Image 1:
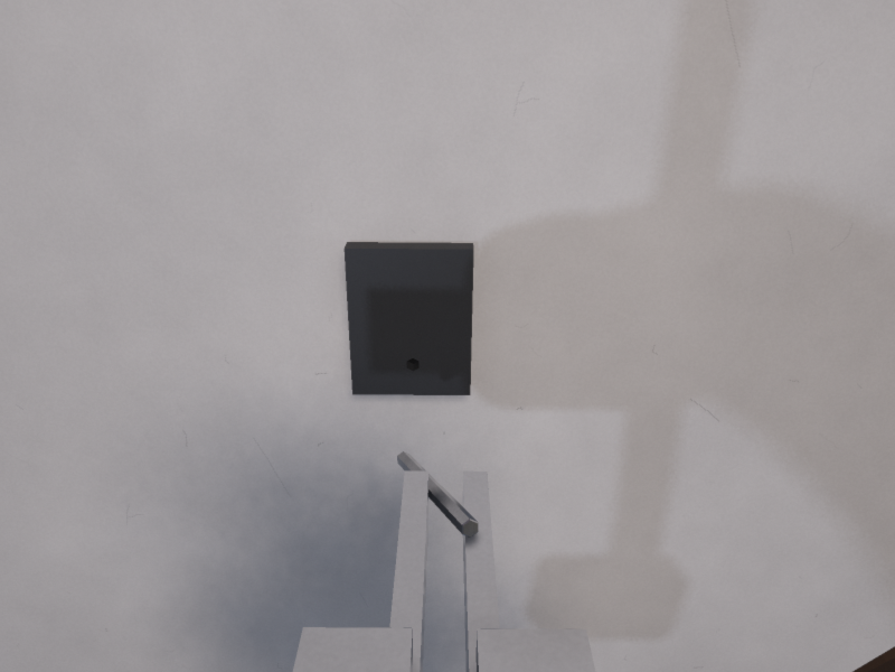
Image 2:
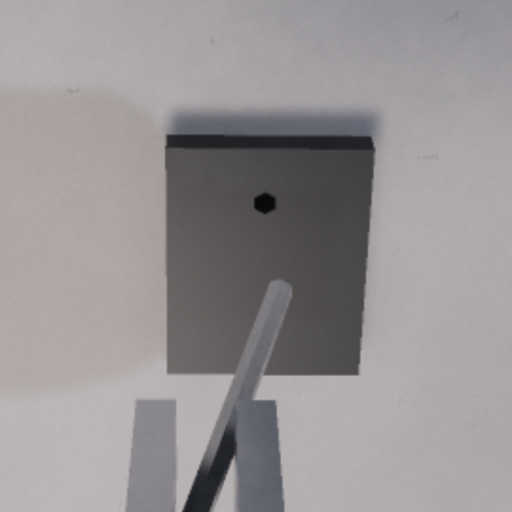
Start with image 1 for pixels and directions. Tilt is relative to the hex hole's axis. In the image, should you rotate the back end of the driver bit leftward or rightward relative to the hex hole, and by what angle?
Leftward, 16°
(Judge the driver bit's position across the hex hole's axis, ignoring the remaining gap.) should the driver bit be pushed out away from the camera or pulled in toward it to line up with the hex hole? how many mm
pulled in toward the camera, 5.6 mm
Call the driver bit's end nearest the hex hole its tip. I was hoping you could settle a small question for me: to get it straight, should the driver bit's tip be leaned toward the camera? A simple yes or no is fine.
Yes
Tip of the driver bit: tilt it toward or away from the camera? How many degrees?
Toward, 21°
